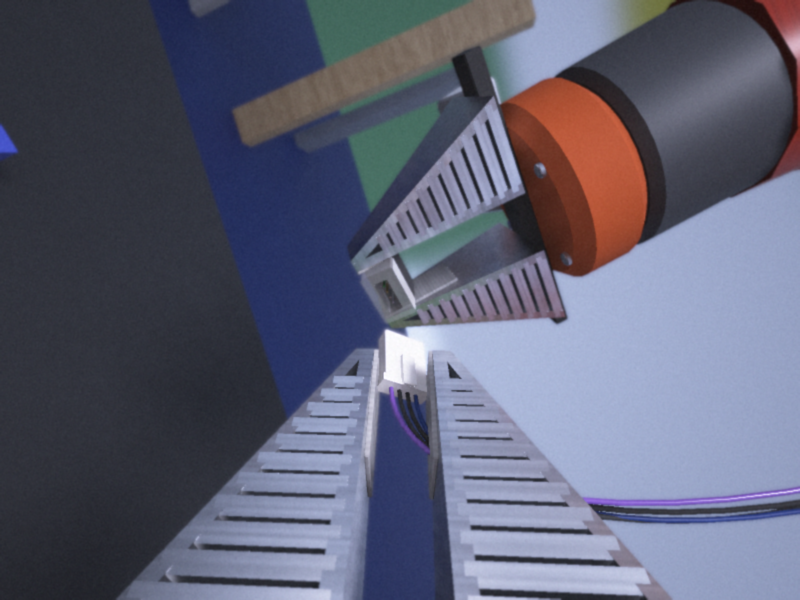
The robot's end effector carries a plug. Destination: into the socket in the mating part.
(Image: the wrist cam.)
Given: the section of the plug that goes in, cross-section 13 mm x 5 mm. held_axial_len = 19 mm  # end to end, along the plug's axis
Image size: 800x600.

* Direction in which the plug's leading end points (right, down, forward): [-0.01, -0.67, 0.75]
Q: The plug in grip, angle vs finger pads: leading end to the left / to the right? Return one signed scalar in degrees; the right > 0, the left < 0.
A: -3
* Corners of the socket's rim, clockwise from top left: (373, 285), (386, 279), (403, 307), (390, 313)
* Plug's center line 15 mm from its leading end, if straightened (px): (401, 374)
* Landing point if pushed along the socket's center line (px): (400, 294)
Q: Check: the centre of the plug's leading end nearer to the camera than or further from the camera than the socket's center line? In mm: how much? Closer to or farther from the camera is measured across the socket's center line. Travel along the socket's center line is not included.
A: Nearer, 1 mm
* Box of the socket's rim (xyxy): [373, 279, 403, 313]
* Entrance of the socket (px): (388, 296)
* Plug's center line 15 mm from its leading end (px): (402, 380)
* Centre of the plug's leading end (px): (400, 341)
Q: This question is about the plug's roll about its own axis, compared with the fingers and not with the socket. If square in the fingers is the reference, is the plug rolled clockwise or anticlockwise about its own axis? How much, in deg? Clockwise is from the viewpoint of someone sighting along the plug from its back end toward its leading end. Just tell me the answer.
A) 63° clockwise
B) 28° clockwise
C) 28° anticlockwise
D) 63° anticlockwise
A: B
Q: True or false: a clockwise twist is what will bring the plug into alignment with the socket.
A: True
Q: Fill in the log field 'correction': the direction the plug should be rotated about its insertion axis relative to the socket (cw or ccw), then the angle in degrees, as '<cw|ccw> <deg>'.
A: cw 36
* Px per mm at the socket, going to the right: 2.8
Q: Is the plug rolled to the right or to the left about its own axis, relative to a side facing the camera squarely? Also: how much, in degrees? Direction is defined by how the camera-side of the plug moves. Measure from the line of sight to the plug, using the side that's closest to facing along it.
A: Right, 31°
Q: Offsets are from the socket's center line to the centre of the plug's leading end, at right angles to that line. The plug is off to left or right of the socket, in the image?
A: Right
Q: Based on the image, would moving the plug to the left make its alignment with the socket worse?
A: No
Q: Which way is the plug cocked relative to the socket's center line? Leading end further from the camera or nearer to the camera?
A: Nearer
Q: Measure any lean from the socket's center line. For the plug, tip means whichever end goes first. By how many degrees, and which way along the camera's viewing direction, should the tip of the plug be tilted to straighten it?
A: 9° away from the camera
